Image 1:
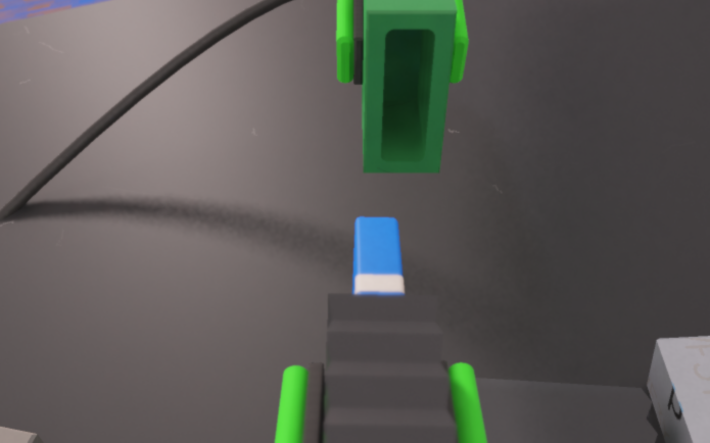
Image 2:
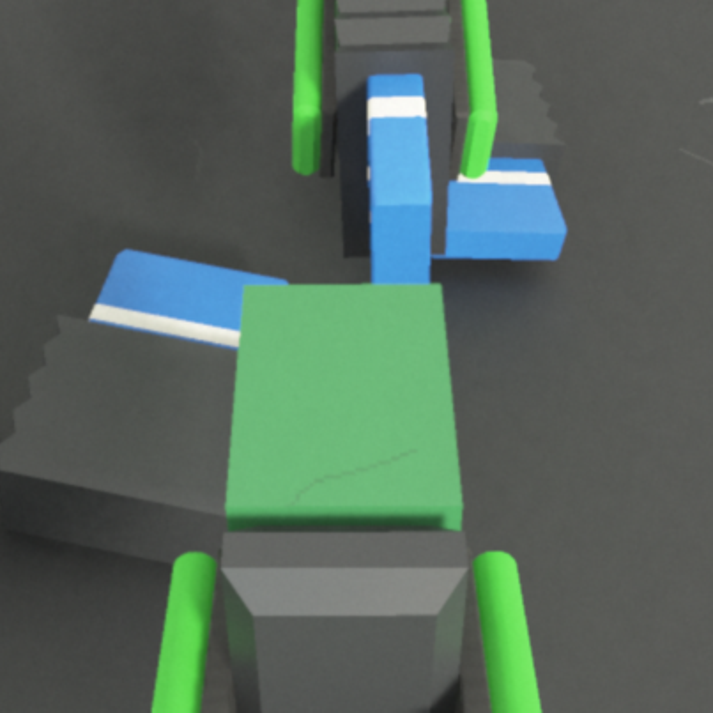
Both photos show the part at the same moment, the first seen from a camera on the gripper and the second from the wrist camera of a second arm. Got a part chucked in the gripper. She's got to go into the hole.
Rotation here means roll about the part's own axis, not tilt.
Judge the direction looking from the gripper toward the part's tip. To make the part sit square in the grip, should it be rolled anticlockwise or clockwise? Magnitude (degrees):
anticlockwise, 4°

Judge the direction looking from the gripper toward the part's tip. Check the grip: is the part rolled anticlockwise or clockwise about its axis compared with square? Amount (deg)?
clockwise, 4°

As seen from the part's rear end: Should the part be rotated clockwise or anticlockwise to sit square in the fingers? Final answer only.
anticlockwise
